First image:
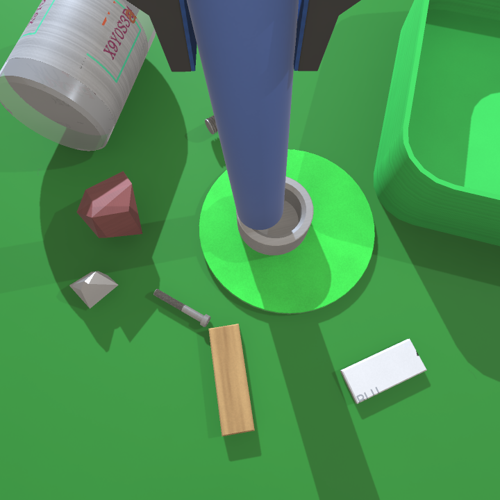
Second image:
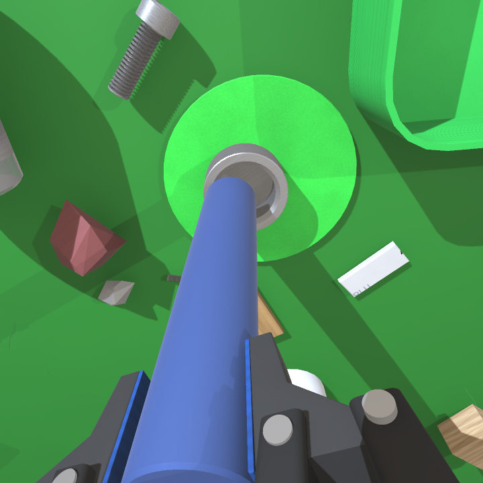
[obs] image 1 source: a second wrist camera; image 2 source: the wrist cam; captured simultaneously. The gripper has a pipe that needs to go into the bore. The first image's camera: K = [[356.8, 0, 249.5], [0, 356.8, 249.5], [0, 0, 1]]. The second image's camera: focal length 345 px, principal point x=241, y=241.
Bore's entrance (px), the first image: x=274, y=208
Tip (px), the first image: x=260, y=208
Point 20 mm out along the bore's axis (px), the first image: x=277, y=190
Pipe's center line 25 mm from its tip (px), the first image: x=258, y=185
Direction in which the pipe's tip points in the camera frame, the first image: [0.06, 0.30, 0.95]
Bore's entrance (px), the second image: x=245, y=195
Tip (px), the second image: x=230, y=201
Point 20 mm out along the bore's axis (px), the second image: x=247, y=213
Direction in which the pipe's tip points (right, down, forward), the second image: [0.03, -0.52, 0.85]
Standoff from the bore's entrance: 1 mm
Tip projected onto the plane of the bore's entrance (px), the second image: x=230, y=200
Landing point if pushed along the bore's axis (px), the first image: x=260, y=208
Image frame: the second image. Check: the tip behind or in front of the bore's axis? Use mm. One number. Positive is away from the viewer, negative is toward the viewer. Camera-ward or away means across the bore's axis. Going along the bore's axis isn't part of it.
2
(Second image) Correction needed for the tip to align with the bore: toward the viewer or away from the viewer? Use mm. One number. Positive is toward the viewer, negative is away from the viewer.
2
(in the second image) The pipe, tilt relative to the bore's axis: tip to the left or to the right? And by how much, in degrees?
3.0 deg right
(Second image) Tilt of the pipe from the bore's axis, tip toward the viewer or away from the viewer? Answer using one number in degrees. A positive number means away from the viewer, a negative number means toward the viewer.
-1.4
